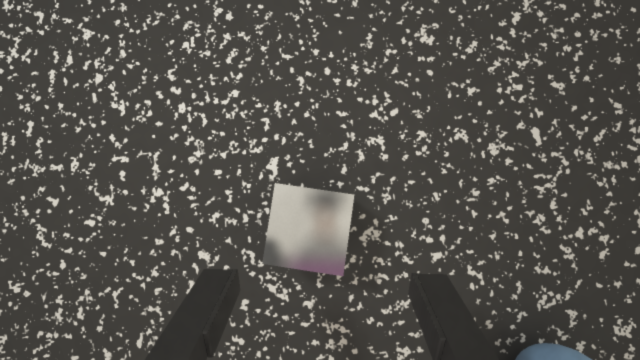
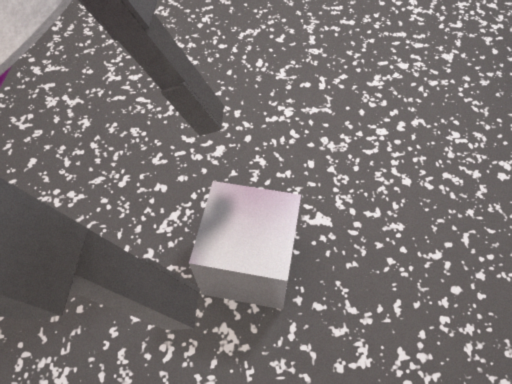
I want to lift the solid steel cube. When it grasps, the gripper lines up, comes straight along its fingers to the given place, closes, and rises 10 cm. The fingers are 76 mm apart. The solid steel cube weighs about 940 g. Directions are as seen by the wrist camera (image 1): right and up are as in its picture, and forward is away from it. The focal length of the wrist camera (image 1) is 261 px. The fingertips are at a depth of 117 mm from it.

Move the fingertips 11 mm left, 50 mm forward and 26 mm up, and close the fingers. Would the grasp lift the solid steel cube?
Yes

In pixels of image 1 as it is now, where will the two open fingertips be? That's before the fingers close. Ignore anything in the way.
[246, 209] and [365, 211]

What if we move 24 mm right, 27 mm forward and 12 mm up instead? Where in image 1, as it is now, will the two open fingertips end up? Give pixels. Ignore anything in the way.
[297, 239] and [435, 241]

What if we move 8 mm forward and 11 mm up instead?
[244, 249] and [403, 252]

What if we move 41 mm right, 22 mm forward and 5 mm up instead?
[329, 255] and [473, 258]

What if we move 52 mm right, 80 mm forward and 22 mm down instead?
[340, 268] and [442, 270]

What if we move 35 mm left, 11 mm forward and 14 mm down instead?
[174, 298] and [329, 302]

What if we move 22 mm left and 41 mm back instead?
[123, 331] and [381, 338]

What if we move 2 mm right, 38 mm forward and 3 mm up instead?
[263, 249] and [391, 251]
